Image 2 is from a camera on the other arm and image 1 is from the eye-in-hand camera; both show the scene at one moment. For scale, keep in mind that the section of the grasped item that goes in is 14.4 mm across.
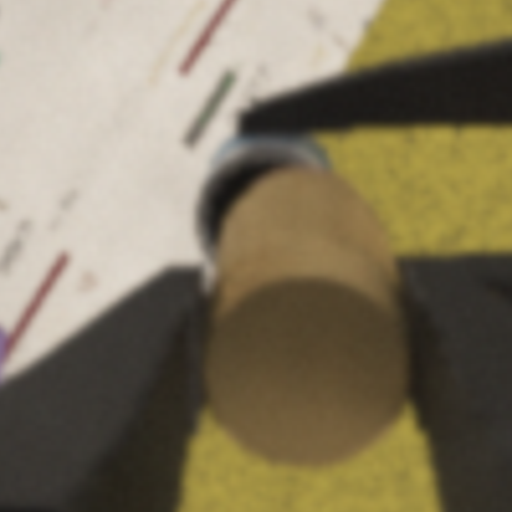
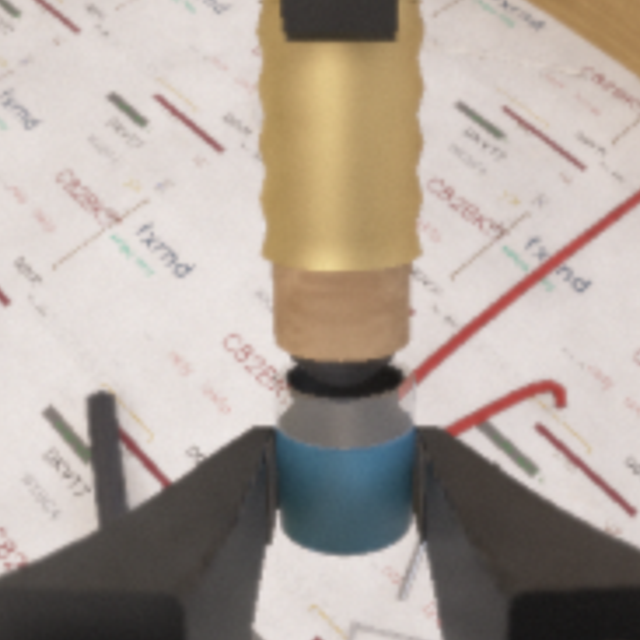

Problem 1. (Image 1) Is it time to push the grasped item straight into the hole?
No. Shift the grasped item 5 mm left. Then push it straight in.
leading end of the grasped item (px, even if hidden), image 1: x=303, y=224
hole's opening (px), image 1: x=267, y=221
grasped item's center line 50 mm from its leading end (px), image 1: x=305, y=338
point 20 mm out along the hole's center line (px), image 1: x=264, y=258
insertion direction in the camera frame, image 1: [-0.01, -0.22, 0.98]
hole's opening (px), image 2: x=344, y=376
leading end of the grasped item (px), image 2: x=342, y=377
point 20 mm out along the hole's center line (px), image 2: x=343, y=237
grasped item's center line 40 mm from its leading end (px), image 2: x=340, y=78
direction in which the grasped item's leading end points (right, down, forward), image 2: [0.00, 0.93, 0.37]
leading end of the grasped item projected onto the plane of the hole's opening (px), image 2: x=342, y=389
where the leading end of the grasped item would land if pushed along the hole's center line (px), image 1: x=303, y=221
